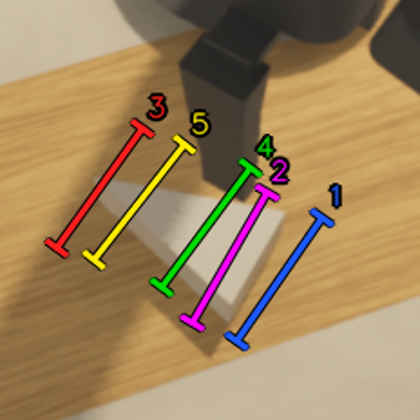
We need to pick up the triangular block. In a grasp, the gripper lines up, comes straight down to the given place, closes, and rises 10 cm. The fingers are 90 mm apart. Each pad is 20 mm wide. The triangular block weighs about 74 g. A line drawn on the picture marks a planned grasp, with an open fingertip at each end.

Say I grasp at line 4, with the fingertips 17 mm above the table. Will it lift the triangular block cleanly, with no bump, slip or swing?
Yes.
